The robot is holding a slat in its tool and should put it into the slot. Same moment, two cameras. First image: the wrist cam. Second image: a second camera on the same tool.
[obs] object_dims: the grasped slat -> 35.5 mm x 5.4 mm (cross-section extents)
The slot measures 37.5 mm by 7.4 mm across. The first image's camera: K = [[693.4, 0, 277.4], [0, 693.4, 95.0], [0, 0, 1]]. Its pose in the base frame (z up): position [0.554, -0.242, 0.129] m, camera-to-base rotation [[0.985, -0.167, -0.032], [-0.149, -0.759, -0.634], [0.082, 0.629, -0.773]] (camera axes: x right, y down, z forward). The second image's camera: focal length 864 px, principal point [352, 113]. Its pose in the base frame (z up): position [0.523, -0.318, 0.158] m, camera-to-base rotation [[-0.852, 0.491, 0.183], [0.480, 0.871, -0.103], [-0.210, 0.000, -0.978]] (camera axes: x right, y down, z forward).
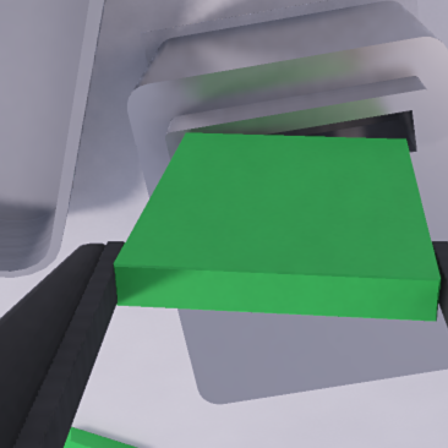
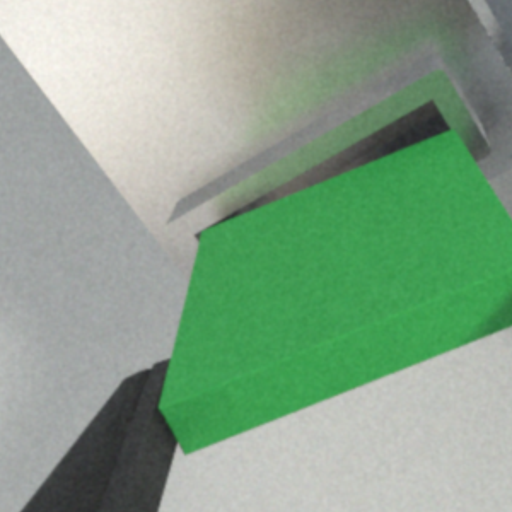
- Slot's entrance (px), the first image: [302, 149]
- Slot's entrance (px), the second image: [324, 191]
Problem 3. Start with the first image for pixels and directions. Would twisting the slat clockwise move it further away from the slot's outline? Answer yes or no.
Yes
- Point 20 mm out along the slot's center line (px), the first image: [310, 204]
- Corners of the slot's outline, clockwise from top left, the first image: [186, 147], [412, 110], [417, 151], [196, 188]
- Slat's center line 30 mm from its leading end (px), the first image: [280, 248]
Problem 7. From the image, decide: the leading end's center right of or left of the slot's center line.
Left
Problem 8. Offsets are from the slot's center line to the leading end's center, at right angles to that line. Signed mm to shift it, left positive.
-1.3 mm
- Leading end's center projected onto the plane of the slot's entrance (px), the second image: [335, 191]
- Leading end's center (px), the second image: [335, 197]
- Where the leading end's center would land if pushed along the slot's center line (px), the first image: [294, 146]
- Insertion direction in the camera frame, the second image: [0.02, -0.32, 0.95]
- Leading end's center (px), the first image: [294, 150]
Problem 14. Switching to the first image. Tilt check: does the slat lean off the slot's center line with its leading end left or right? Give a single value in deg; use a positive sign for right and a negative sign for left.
+6
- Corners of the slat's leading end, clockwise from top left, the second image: [202, 230], [453, 128], [467, 164], [219, 264]
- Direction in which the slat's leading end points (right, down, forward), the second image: [-0.07, -0.27, 0.96]
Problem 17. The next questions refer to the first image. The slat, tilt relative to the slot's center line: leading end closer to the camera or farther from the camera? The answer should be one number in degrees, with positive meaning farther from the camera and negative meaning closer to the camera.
0
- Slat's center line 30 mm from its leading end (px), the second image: [350, 308]
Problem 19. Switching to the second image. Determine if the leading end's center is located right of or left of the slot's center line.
Right
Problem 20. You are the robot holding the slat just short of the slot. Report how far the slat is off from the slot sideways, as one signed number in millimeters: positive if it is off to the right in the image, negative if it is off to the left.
+1.5 mm
